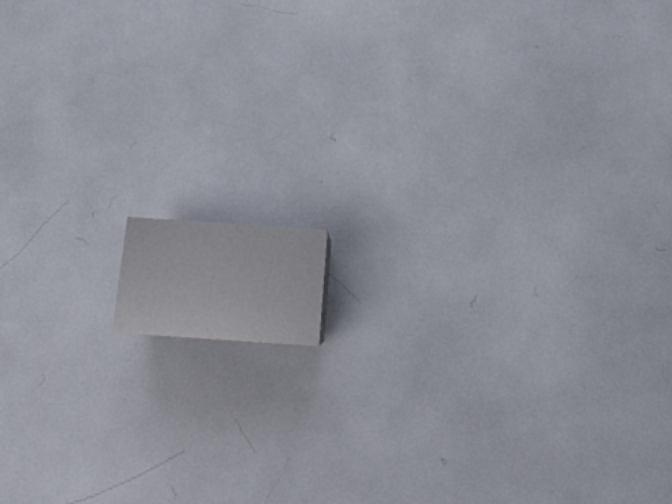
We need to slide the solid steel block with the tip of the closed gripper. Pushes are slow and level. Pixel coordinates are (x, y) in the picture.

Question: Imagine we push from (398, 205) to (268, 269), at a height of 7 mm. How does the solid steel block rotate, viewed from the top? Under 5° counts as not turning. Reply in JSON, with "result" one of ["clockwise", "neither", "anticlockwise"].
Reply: {"result": "neither"}

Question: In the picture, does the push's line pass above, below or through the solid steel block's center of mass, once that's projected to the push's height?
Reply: Through it

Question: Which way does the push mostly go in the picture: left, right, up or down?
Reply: left
